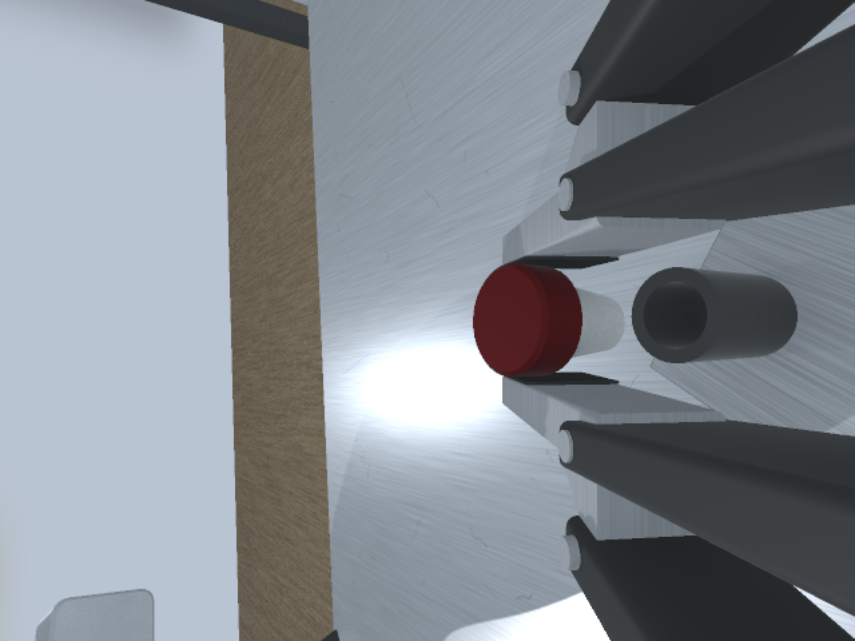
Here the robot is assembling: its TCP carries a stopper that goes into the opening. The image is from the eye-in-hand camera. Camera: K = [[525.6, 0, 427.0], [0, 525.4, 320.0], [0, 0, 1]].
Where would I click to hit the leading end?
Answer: (601, 323)
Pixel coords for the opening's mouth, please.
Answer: (673, 315)
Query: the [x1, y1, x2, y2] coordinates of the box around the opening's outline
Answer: [643, 281, 707, 348]
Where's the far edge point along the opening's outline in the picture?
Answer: (643, 315)
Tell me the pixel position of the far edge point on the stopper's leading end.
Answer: (580, 323)
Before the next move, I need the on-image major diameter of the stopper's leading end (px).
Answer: 55 px
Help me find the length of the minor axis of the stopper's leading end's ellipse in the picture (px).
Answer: 44 px
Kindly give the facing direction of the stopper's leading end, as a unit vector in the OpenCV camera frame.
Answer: [0.85, 0.03, 0.53]
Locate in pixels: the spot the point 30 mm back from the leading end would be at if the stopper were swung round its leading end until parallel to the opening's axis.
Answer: (509, 324)
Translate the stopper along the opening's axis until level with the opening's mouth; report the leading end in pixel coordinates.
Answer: (669, 323)
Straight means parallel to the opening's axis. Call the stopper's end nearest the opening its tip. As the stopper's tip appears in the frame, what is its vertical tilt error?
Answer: Tip tilted down
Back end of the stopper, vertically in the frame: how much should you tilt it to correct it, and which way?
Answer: 2°, down
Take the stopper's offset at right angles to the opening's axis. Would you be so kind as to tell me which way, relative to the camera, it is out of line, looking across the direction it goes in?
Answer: Away from the camera
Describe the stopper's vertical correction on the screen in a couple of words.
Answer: Move it up
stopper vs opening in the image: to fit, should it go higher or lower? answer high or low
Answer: high
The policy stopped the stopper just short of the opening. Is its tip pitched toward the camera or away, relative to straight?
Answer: Its tip is pitched toward the camera.
